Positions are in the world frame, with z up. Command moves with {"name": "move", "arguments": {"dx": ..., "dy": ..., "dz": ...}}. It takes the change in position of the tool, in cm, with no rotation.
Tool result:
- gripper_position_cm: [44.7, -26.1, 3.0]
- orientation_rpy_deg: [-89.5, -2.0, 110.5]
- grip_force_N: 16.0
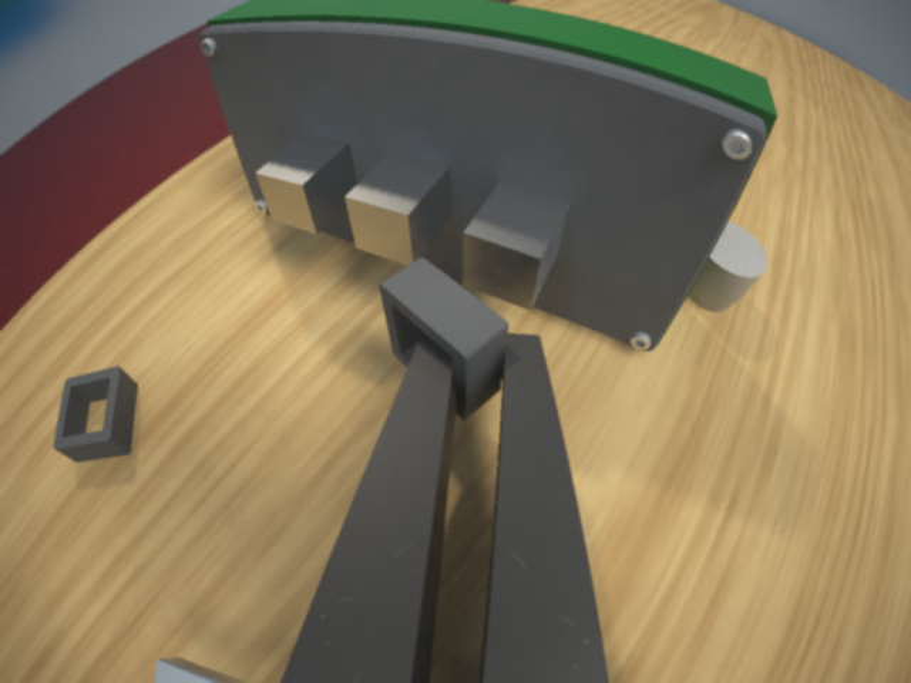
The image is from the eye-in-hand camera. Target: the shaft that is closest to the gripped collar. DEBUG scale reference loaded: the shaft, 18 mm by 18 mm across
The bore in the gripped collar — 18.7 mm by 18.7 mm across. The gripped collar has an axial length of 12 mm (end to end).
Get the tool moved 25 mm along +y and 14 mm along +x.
{"name": "move", "arguments": {"dx": 1.4, "dy": 2.5, "dz": 0.0}}
